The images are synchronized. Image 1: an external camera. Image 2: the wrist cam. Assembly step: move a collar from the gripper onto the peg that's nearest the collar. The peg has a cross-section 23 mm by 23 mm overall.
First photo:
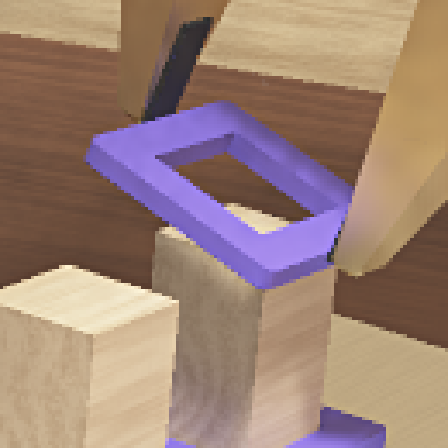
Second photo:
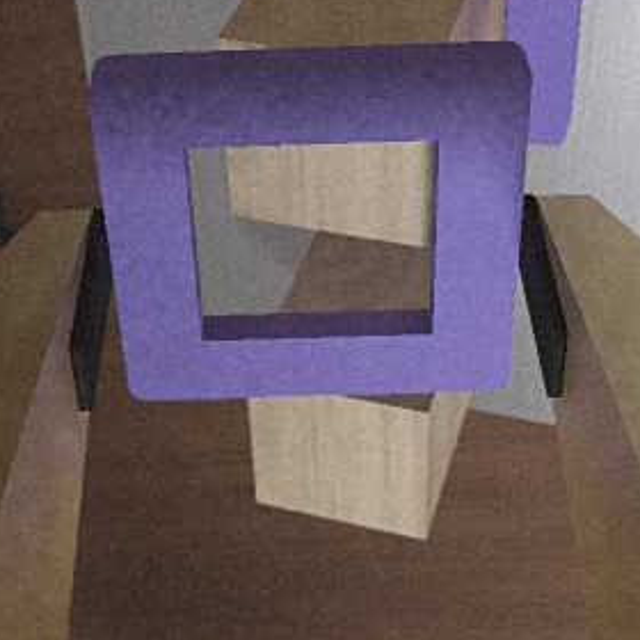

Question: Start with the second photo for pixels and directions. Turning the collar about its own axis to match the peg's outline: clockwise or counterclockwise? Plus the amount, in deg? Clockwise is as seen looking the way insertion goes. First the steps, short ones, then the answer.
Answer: Across its leading end, its midline runs from (113, 227) to (514, 215)
Matched to the peg, that would run from (113, 228) to (514, 214)
So it's rolled about 0°
So: 0 deg
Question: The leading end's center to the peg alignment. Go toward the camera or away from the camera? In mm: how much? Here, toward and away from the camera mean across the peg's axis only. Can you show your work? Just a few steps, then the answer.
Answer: The second photo: leading end at (313, 221), peg at (326, 145)
The first photo: leading end at (239, 202), peg at (248, 234)
Let g be the gap along the axis, d the offset away from the second photo's camera, and s the offset to the right in the second photo
s ≈ 2.3 mm
In the second photo it looks 7.6 mm out along the axis: 0.62 g + 0.78 d - 0.01 s = 7.6
In the first photo it looks 5.3 mm out along the axis: 0.95 g - 0.18 d - 0.26 s = 5.3
Solving: g = 7.0 mm, d = 4.2 mm
So: 4.2 mm toward
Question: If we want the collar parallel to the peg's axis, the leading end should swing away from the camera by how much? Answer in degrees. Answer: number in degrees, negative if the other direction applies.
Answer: -9
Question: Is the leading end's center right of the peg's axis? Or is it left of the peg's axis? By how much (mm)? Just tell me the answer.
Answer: 2.3 mm right
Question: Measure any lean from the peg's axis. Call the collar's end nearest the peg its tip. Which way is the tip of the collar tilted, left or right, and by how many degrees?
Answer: Left, 16 degrees
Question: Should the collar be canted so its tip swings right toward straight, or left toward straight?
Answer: Right
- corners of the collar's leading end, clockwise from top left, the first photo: (79, 159), (218, 118), (395, 243), (262, 293)
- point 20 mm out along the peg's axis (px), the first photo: (259, 123)
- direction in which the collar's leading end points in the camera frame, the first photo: [-0.37, 0.87, 0.33]
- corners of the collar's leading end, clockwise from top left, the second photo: (89, 53), (527, 37), (503, 364), (134, 374)
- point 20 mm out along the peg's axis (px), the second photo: (265, 262)
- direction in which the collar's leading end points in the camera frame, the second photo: [0.01, -0.59, 0.80]
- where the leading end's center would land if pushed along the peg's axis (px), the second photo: (332, 182)
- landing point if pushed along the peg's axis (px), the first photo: (235, 240)
